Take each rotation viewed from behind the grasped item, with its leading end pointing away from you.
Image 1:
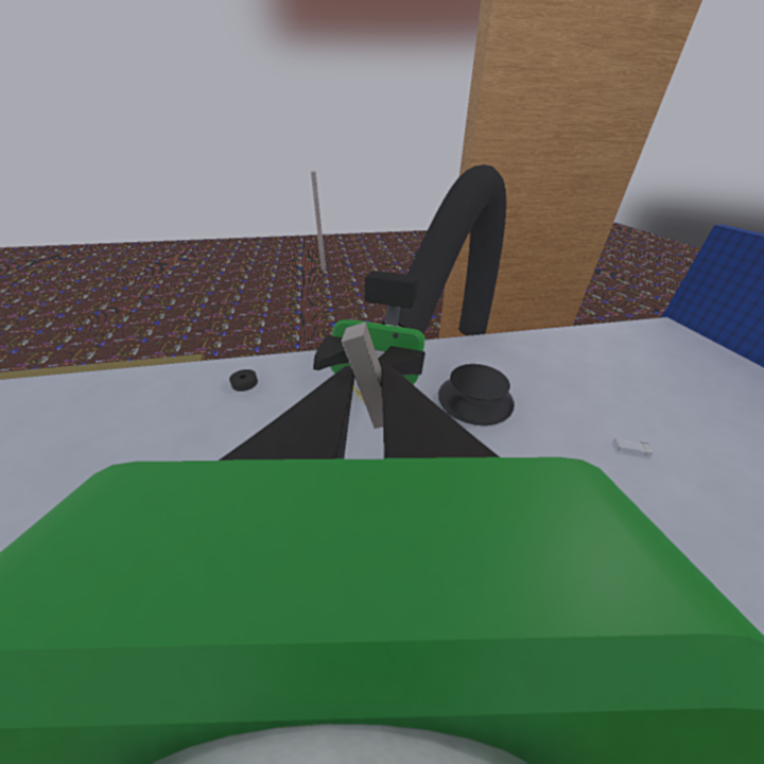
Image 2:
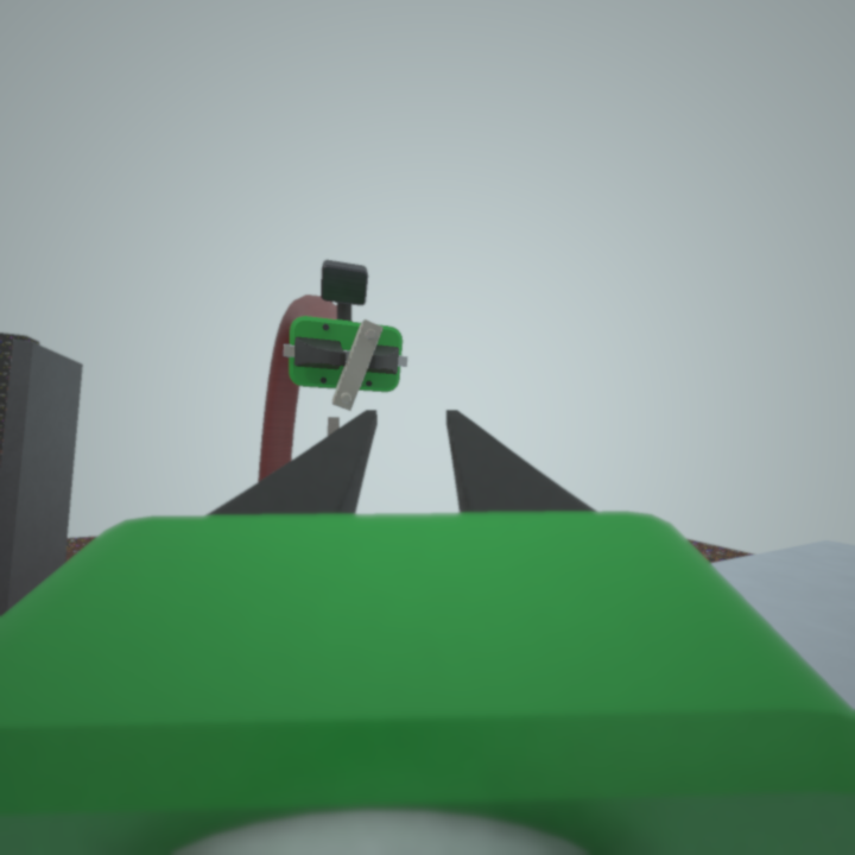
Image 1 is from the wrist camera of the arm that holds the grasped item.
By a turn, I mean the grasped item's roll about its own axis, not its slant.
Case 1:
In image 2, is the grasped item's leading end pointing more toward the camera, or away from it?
Toward
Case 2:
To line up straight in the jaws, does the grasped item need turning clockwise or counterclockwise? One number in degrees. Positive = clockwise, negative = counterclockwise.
+17
